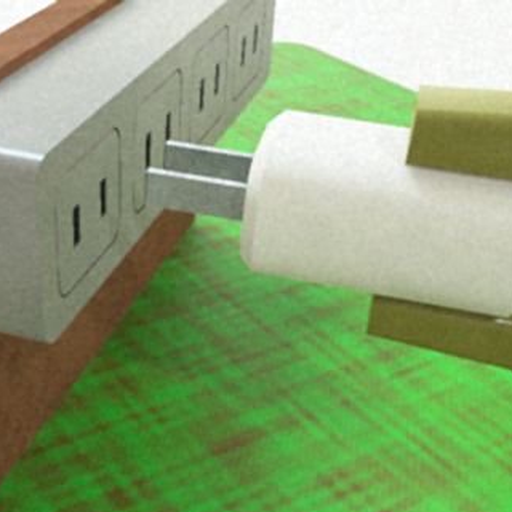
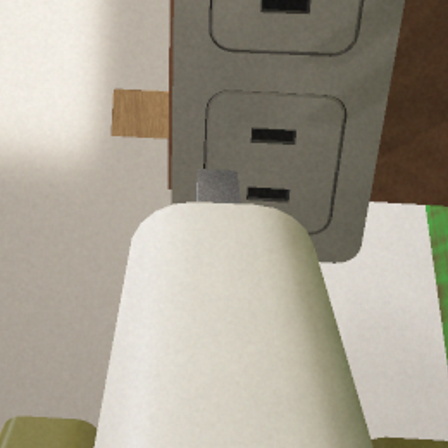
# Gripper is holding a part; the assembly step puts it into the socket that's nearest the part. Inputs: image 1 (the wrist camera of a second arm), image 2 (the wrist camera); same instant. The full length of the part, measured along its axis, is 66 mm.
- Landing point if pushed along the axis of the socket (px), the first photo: (90, 160)
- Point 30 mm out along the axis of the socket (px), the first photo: (244, 240)
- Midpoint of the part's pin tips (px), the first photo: (155, 171)
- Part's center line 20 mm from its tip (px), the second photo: (219, 298)
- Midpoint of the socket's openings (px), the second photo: (270, 166)
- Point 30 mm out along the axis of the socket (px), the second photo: (288, 300)
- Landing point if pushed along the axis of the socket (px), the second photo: (216, 161)
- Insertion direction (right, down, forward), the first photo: [-0.94, -0.22, 0.26]
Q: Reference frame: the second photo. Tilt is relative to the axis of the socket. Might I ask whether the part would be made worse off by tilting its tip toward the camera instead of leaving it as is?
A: No
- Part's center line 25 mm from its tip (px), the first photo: (294, 194)
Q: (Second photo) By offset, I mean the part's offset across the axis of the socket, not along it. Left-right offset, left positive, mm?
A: 9.9 mm
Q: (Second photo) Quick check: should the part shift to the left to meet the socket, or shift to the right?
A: It should shift to the right.
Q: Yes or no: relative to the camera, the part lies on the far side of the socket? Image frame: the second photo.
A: No
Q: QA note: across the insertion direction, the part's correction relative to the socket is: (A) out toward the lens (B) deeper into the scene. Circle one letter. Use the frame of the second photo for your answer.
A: B
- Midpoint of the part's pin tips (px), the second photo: (215, 206)
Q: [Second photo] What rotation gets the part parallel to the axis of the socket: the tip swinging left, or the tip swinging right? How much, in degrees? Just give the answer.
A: 2.5° right
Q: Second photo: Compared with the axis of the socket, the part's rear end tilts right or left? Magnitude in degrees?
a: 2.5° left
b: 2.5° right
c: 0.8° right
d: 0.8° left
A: b
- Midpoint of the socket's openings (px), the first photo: (90, 211)
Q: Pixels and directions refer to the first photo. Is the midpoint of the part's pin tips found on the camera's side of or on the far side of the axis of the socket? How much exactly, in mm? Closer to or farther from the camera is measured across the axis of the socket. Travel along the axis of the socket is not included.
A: 4.2 mm to the camera's side
